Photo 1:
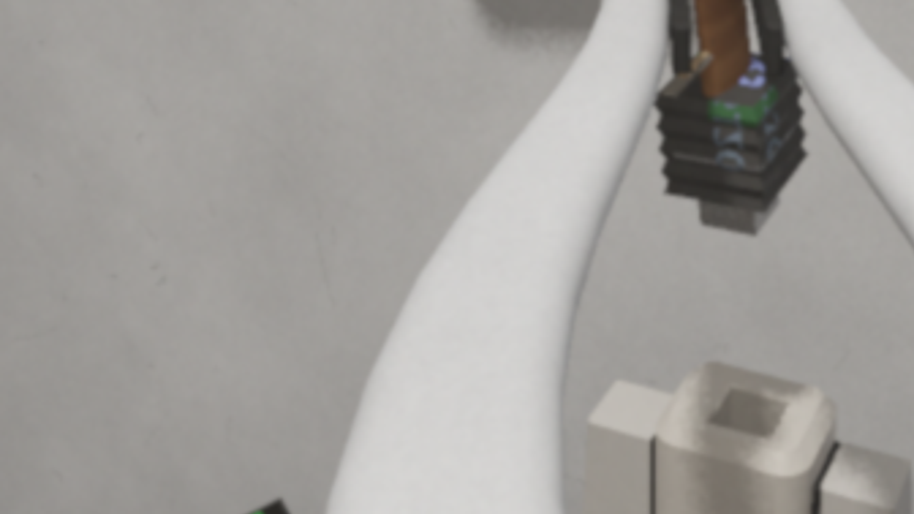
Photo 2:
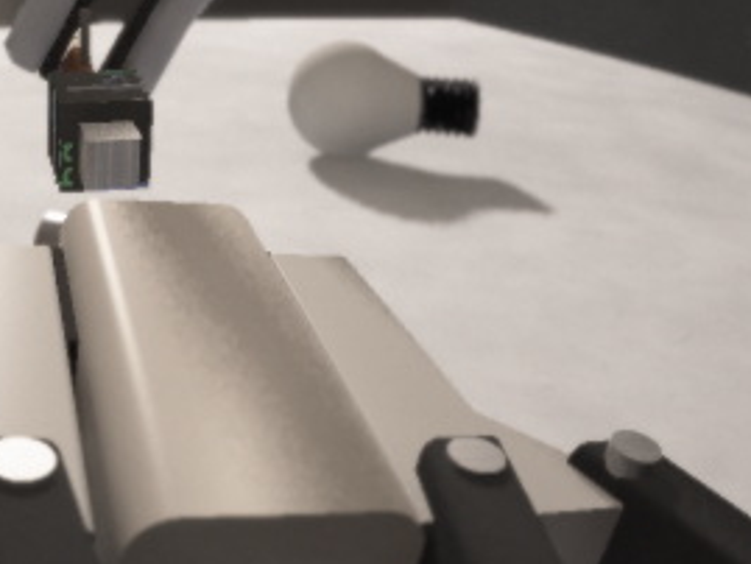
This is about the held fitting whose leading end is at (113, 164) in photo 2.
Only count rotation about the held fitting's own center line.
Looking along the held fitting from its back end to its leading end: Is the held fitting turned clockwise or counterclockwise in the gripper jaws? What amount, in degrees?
clockwise, 28°

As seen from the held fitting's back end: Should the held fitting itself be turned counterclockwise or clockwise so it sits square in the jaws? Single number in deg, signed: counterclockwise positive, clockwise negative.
28

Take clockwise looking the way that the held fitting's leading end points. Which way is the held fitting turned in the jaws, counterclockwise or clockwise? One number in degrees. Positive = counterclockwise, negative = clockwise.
-28

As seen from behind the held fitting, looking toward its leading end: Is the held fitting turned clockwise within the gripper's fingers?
yes
